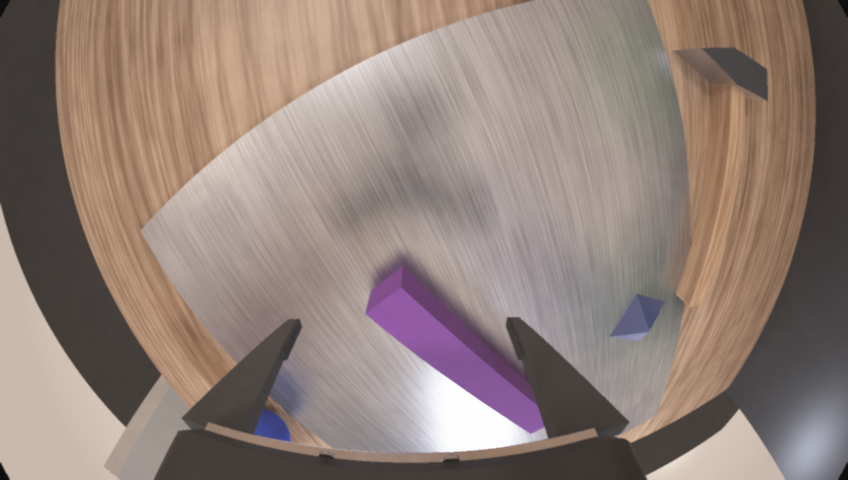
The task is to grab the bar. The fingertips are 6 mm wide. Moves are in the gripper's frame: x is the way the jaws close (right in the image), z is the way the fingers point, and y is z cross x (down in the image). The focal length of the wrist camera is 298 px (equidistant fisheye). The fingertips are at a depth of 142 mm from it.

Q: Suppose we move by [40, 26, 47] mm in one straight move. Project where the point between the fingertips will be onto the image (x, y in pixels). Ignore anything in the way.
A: [465, 308]

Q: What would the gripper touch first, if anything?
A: The bar

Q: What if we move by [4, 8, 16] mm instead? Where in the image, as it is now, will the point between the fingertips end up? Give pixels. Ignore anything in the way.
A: [409, 318]

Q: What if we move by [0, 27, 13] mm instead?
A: [404, 346]

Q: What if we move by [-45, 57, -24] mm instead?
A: [328, 423]

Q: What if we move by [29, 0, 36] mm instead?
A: [453, 285]

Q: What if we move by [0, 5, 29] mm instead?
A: [404, 299]

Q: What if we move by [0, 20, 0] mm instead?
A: [403, 353]

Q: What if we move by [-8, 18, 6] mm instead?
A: [389, 342]
